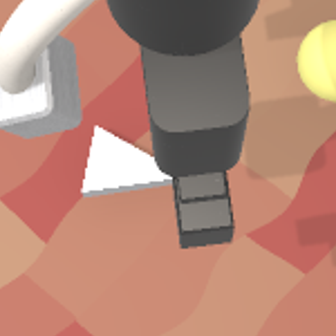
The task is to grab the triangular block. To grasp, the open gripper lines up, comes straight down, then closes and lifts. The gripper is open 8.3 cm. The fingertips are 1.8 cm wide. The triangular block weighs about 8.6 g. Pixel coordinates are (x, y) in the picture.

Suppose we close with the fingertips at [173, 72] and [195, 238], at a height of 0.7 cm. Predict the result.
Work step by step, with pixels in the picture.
Way in: clear.
The fingers overlap it by 0.5 cm from their tips.
Width at the pads: 0.5 cm
Once gripped, the pads press on it about 20° from head-on.
Weight: about 8.6 g
Center of mass: [122, 167], 2.7 cm horizontally from the middle of where it's gripped
The pads can hold that.
Answer: It's held firmly, and lifts cleanly.
